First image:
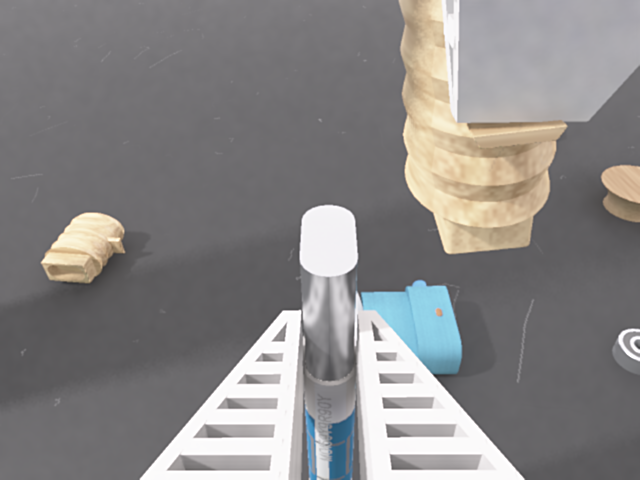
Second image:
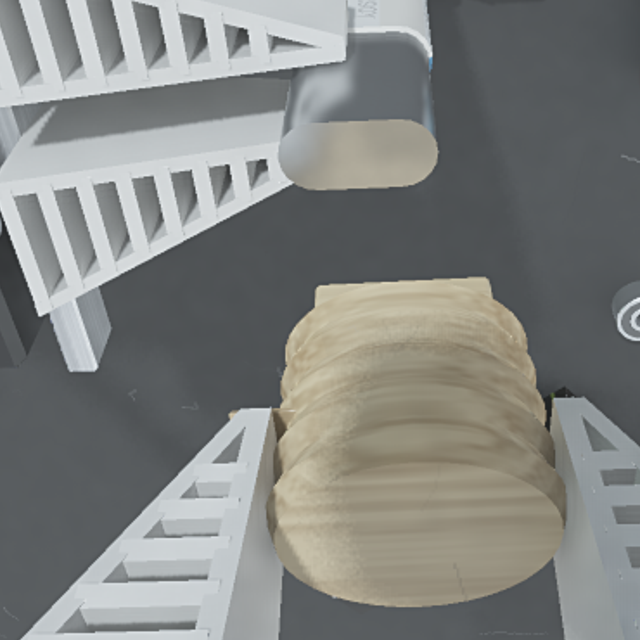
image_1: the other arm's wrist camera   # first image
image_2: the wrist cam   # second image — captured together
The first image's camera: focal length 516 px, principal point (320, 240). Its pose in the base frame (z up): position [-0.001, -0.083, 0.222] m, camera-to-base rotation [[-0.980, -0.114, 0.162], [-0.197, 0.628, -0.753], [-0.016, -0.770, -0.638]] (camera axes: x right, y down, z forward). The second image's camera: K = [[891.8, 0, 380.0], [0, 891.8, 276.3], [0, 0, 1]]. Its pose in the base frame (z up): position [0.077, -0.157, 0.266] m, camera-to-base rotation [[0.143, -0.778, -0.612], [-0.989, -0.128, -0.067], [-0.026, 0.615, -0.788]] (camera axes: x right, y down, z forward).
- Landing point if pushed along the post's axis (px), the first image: (469, 219)

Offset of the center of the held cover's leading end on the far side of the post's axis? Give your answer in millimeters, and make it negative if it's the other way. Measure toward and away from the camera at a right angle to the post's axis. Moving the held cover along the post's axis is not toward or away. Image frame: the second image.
28.3

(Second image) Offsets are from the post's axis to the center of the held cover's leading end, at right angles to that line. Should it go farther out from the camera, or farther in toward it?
Farther in toward the camera, 28.3 mm.
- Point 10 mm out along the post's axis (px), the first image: (328, 194)
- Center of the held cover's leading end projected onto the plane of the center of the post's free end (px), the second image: (403, 311)
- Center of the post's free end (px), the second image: (357, 155)

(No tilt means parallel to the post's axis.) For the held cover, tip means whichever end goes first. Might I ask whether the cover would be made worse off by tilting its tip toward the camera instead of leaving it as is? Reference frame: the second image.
No

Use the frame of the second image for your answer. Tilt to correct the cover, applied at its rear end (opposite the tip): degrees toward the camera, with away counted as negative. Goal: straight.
-7°
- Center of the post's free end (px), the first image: (328, 237)
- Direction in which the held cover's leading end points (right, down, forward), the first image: [0.13, 0.79, 0.60]
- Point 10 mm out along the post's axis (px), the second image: (356, 194)

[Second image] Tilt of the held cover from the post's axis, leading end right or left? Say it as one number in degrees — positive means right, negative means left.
-1
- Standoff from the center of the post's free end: 2.4 mm
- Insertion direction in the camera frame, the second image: [0.00, -0.61, 0.79]
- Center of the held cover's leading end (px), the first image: (471, 210)
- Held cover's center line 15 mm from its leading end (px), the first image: (474, 142)

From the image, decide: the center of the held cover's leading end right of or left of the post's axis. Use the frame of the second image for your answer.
Right

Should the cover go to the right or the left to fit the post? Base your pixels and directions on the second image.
It should go to the left.
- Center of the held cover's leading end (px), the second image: (403, 320)
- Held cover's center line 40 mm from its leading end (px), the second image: (416, 509)

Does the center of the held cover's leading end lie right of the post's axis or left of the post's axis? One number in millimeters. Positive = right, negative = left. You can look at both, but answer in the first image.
27.2

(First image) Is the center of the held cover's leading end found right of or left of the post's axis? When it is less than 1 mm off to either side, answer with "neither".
Right
